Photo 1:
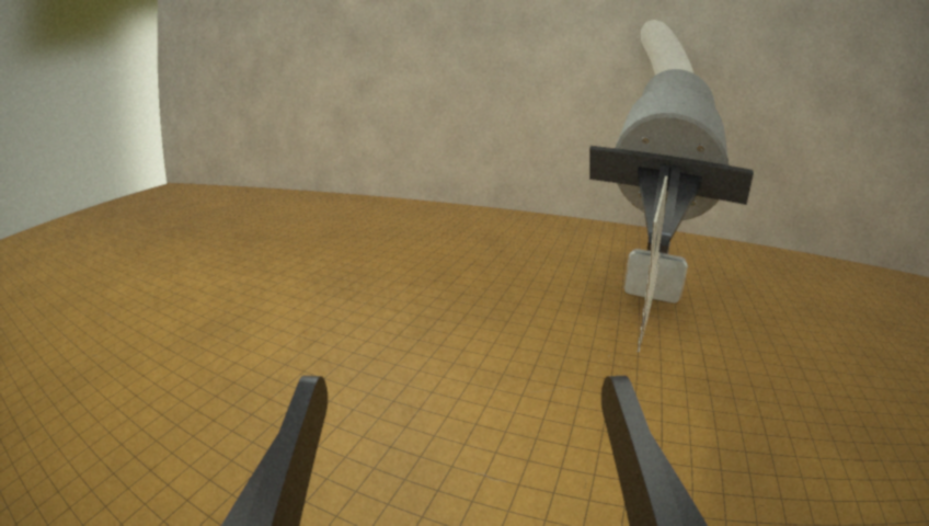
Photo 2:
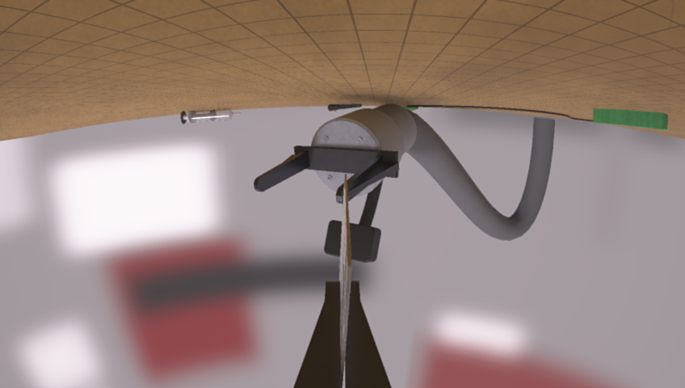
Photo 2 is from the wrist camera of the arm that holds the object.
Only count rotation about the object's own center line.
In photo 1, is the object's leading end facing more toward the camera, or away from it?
Toward
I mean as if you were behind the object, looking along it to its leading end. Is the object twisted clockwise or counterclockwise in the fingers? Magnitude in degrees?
Clockwise, 3°
